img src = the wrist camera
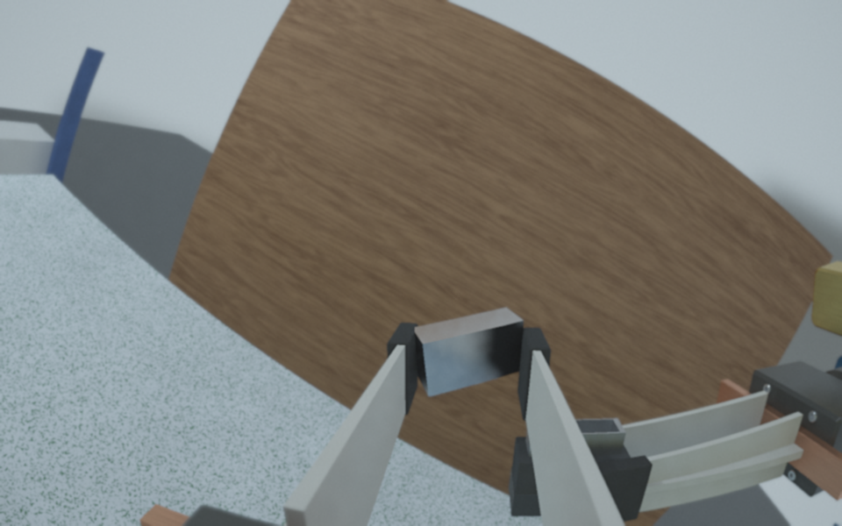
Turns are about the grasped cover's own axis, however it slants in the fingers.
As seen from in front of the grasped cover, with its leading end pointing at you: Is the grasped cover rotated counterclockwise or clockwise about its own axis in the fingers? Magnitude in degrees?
Clockwise, 24°

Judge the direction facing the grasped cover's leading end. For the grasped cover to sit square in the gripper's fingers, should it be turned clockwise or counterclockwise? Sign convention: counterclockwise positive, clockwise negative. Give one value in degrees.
24

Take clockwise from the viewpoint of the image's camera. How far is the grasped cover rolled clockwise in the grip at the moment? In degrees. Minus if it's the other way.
-24

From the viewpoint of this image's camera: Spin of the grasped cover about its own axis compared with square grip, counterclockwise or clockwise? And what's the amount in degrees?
Counterclockwise, 24°

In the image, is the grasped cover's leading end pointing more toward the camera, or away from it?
Away
